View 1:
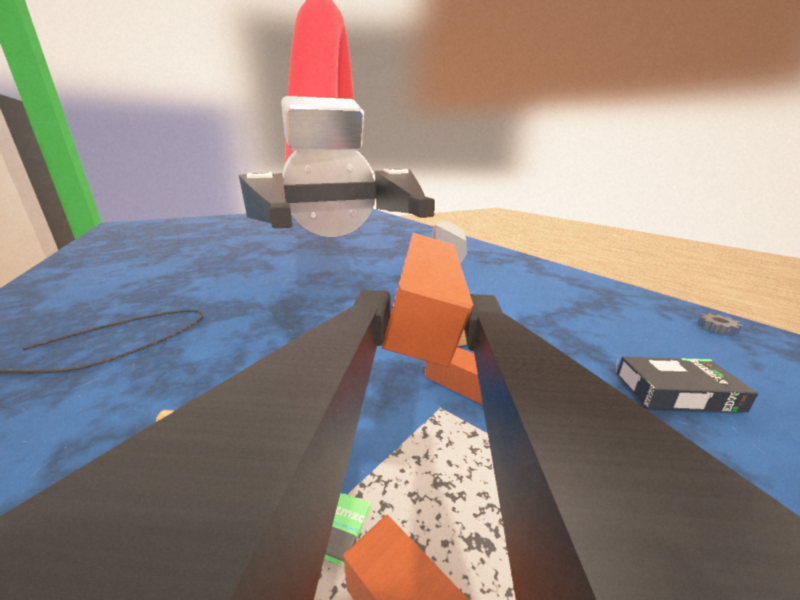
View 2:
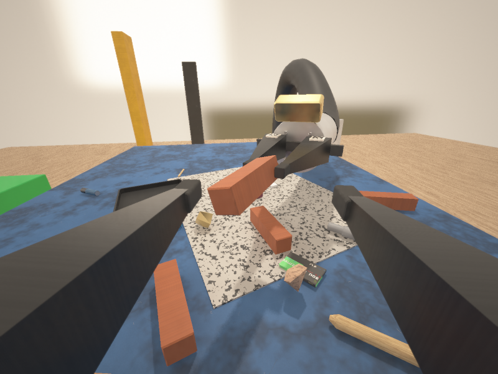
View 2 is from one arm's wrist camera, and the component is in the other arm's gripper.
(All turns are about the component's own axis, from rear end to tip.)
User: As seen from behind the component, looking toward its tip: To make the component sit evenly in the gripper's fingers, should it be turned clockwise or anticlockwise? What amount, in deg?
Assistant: 14.5° anticlockwise
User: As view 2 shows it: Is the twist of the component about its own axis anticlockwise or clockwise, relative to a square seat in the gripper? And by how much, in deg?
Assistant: 14.5° anticlockwise
